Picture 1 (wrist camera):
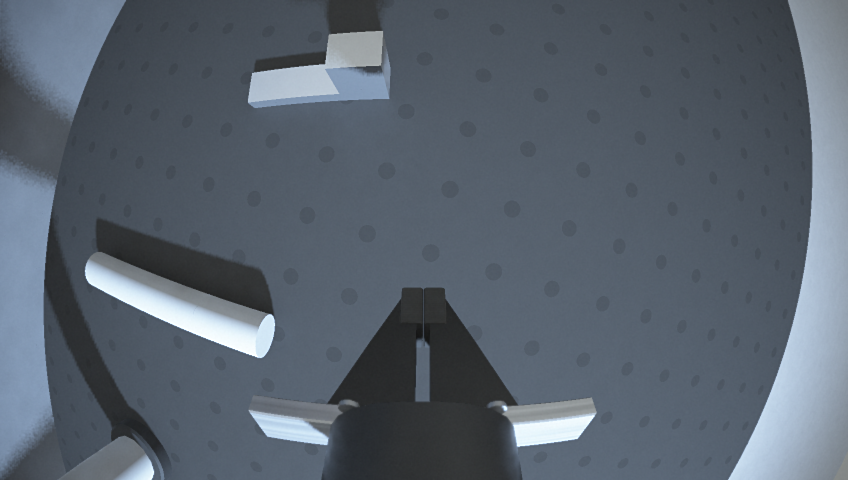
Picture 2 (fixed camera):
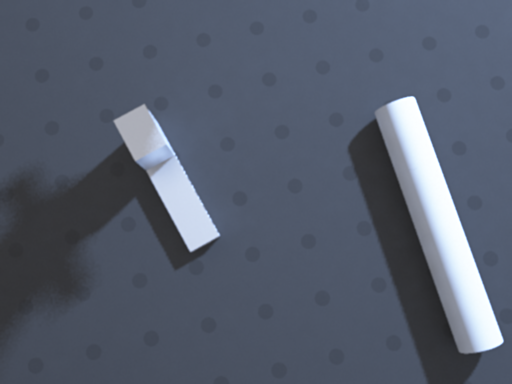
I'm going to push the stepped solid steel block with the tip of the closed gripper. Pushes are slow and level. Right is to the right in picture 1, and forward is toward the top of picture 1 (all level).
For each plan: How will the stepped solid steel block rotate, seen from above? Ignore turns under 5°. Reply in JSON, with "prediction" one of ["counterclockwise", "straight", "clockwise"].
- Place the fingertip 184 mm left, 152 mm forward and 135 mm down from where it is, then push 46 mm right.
{"prediction": "straight"}
